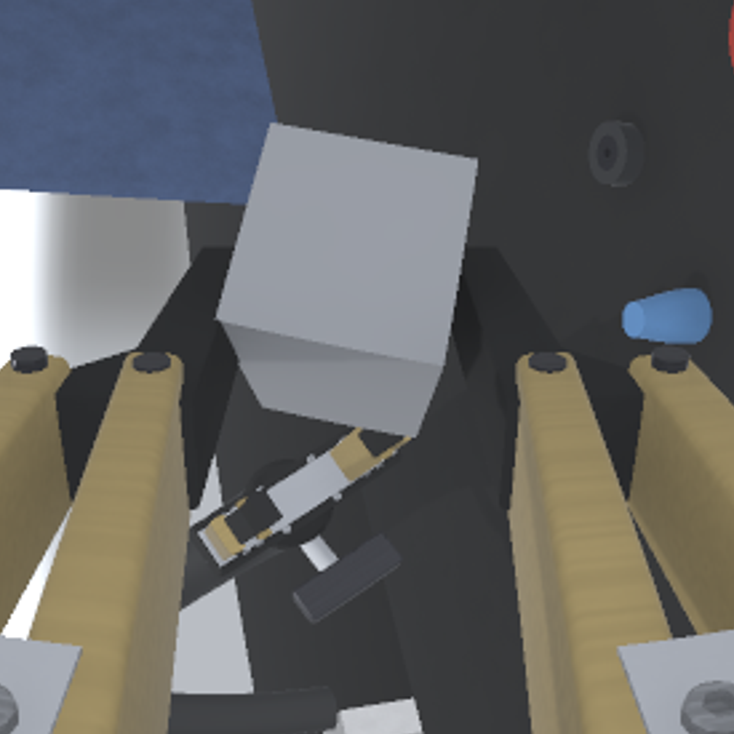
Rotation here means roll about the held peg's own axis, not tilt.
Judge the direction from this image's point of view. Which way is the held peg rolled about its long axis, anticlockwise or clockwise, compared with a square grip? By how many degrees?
12 degrees clockwise
